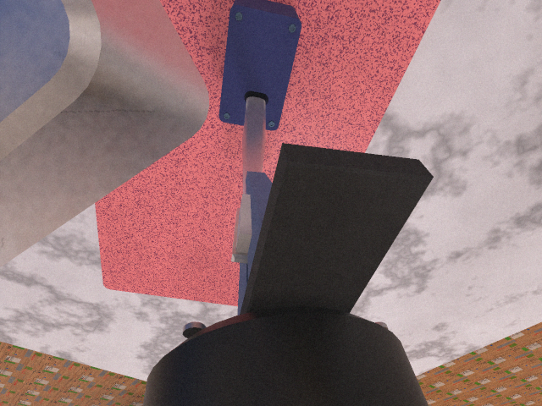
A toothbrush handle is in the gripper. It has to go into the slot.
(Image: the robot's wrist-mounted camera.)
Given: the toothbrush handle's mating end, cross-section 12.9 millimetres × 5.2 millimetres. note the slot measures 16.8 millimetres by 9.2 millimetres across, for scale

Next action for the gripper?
It's lined up and straight, so guide it straight in.

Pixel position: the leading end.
(256, 99)

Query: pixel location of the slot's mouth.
(256, 98)

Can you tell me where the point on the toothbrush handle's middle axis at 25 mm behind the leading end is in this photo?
(255, 115)

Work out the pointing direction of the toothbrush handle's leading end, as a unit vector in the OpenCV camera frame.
[-0.01, -0.63, 0.78]

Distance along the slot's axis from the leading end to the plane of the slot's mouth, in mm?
1.4 mm

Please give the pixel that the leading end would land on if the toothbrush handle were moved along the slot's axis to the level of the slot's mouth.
(256, 98)

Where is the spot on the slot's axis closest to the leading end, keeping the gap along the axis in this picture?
(256, 99)

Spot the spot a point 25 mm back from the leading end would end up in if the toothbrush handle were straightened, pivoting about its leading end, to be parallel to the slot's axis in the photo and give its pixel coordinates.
(255, 114)

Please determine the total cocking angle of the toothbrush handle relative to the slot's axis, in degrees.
0°
